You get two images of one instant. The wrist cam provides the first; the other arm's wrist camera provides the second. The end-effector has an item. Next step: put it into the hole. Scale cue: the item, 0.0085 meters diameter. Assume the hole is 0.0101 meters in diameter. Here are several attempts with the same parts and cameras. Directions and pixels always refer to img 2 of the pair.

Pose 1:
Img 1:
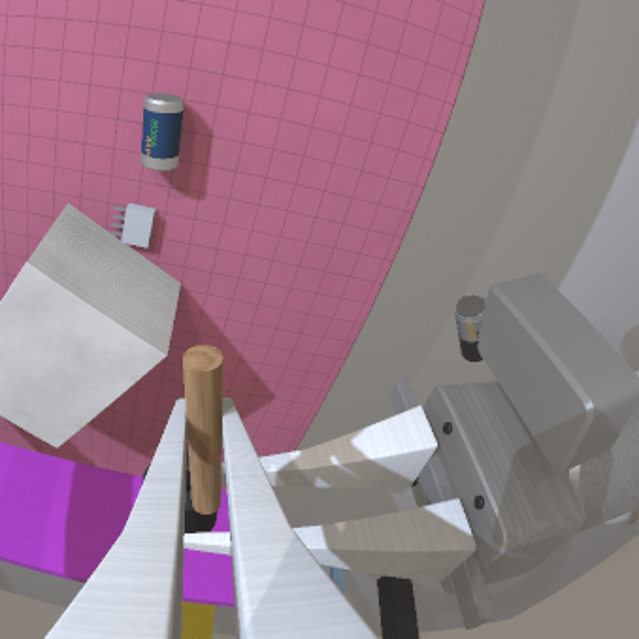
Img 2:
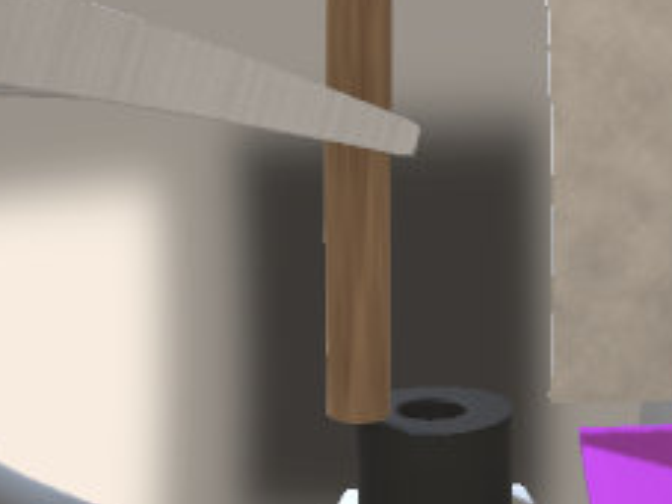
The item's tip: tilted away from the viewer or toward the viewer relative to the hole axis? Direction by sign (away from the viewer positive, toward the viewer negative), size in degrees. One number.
1
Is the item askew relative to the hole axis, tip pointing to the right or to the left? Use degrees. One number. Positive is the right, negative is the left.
-2
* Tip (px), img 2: [359, 412]
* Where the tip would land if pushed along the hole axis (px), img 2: [360, 428]

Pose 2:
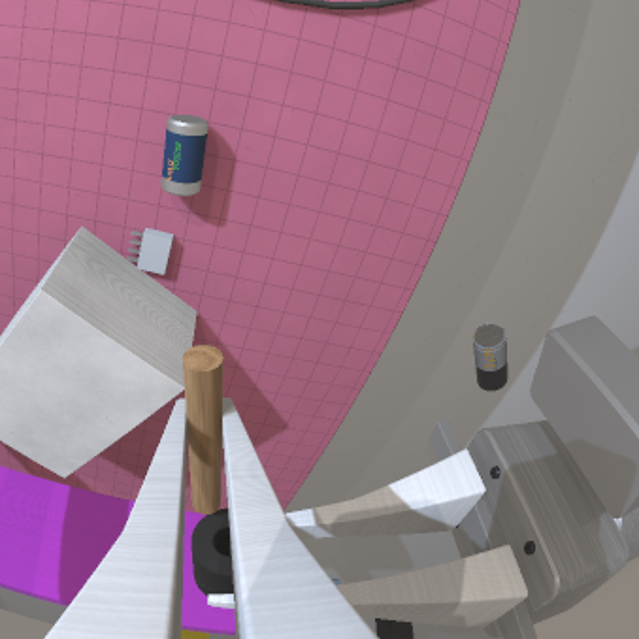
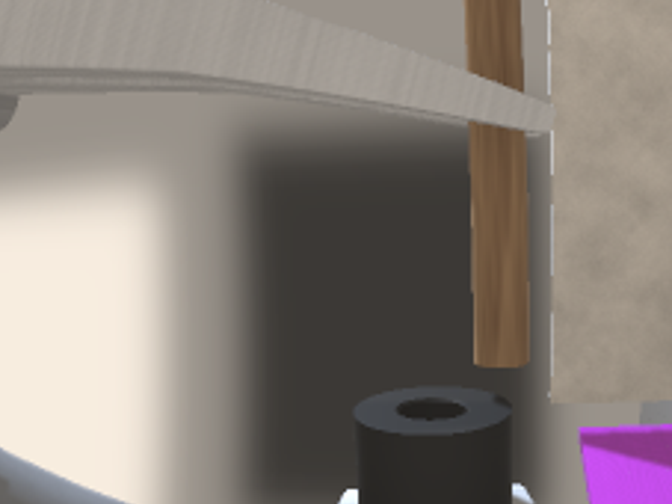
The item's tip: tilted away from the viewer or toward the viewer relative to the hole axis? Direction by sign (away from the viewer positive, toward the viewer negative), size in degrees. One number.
0
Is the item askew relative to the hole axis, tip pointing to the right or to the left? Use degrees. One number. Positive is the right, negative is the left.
0
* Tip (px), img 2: [501, 361]
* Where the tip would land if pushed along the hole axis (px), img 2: [501, 392]

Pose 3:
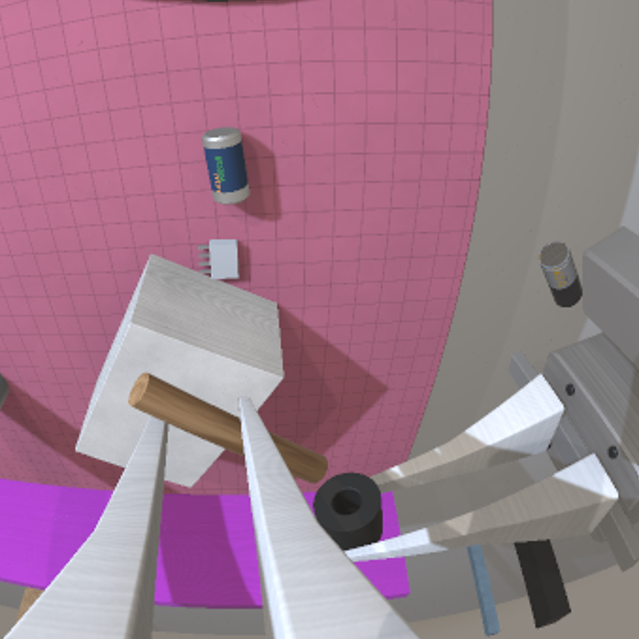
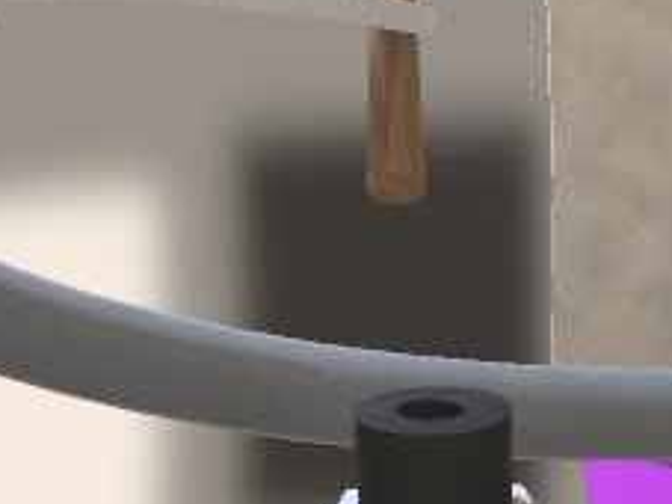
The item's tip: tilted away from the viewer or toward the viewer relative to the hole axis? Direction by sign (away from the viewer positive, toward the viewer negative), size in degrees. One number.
-34
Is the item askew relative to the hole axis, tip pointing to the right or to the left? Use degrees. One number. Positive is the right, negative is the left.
0
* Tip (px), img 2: [396, 189]
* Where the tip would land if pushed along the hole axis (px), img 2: [403, 395]

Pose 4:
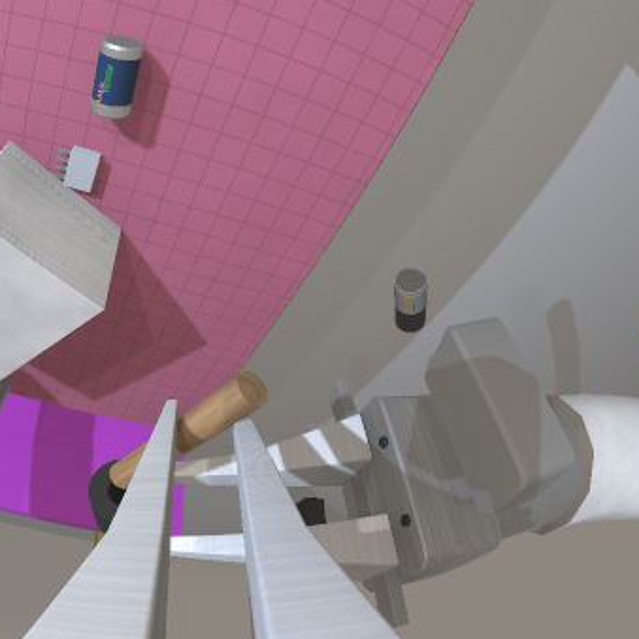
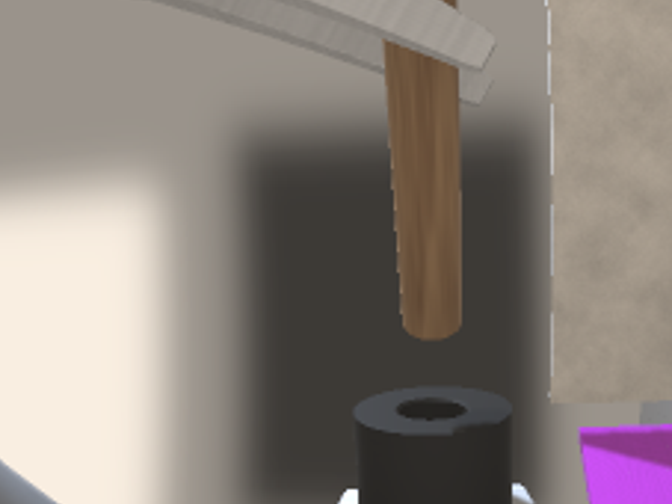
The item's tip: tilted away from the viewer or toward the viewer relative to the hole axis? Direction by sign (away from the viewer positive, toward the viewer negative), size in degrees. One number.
30
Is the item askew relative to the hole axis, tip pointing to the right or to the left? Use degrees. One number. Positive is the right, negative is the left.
1
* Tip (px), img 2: [432, 320]
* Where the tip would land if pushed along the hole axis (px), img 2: [434, 407]
